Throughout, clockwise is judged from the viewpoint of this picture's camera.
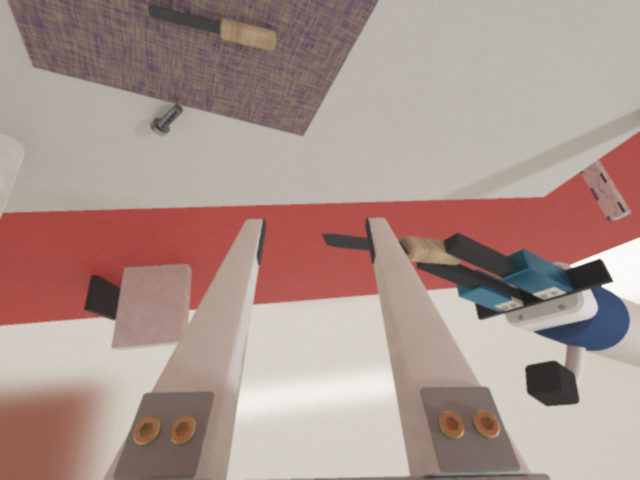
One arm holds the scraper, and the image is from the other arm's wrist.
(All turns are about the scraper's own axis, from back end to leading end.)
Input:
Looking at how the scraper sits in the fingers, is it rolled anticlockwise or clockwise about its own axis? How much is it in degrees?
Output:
19.4° anticlockwise
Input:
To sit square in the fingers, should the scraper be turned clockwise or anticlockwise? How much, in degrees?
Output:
19.4° clockwise
